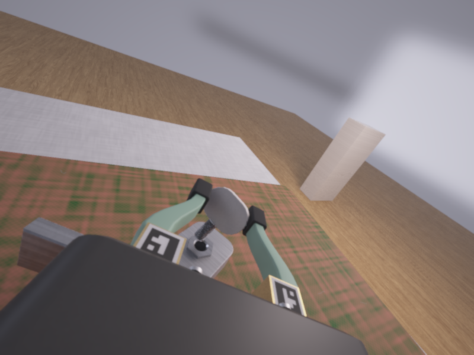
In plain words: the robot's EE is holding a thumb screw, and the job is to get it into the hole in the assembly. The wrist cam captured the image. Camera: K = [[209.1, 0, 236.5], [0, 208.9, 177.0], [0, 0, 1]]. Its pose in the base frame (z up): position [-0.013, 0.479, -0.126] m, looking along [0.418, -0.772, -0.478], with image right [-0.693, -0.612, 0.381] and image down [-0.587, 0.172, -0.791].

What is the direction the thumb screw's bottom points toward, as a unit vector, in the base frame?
[0.13, 0.46, -0.88]
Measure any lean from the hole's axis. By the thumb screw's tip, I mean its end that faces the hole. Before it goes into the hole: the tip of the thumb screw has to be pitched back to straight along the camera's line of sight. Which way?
Away from the lens
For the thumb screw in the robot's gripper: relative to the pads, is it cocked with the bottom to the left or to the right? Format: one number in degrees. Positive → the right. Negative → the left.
-15
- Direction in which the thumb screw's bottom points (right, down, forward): [-0.70, 0.70, 0.12]
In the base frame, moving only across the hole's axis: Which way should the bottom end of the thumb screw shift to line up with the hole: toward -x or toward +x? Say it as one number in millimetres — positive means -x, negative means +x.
2.0
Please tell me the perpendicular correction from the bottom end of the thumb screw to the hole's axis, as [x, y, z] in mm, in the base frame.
[-2.0, -4.3, 0.0]
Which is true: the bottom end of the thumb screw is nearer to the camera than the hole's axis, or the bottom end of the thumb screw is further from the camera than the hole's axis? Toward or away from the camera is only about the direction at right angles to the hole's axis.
Nearer
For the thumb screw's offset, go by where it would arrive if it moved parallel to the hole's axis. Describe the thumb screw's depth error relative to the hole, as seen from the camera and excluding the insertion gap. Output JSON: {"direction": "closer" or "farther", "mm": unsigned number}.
{"direction": "closer", "mm": 2.7}
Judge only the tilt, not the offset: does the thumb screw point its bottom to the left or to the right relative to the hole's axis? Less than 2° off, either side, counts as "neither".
Left
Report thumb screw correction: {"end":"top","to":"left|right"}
{"end":"top","to":"left"}
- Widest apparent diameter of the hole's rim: 13 px
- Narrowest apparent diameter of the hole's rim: 10 px
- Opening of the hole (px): (200, 245)
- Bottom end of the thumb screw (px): (198, 237)
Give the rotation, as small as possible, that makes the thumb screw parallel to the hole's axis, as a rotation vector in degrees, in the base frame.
[-27, 8, 0]
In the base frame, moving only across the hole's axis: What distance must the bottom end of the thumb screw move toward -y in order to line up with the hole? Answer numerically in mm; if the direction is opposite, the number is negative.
4.3
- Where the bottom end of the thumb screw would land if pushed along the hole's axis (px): (194, 245)
